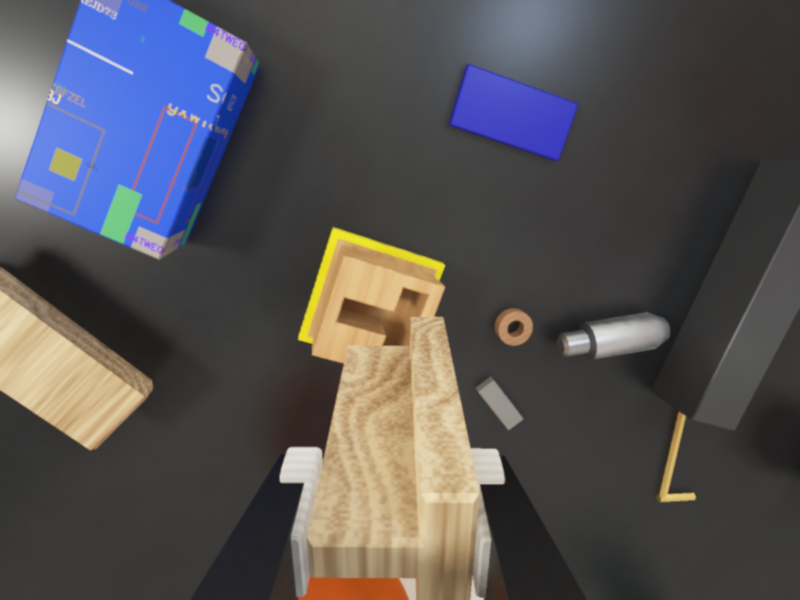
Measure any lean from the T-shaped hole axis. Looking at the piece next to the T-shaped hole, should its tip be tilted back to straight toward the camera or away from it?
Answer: Its tip should be tilted back away from the camera.

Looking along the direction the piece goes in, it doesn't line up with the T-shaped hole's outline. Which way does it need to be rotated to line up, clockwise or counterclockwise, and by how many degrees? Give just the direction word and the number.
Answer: clockwise 19.4

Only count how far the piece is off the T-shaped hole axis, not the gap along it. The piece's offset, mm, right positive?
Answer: 0.9 mm

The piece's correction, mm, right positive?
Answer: -0.9 mm

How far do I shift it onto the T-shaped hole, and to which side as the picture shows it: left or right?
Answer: 0.9 mm to the left

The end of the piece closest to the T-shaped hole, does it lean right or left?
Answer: It leans right.

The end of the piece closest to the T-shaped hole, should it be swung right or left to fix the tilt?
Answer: It should be swung left.

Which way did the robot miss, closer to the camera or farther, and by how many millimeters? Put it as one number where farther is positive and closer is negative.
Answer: +3.8 mm

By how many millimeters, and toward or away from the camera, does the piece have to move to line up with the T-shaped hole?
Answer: 3.8 mm toward the camera.
